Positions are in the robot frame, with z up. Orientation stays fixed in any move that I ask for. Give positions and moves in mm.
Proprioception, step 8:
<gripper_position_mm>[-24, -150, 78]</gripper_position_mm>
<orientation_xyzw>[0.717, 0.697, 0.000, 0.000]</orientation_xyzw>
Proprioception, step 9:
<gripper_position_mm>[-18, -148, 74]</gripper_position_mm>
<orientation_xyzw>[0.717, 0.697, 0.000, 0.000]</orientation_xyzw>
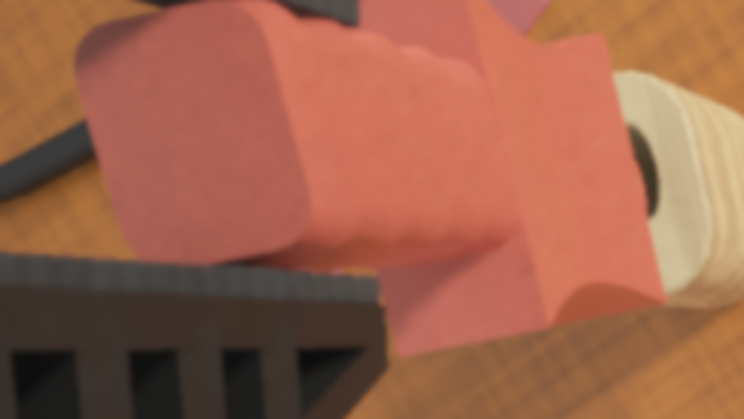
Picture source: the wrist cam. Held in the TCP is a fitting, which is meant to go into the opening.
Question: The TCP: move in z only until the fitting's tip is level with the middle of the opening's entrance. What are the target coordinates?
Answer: [-18, -148, 66]
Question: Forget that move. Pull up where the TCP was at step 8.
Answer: [-24, -150, 78]
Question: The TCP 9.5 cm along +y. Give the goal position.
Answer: [-18, -53, 74]
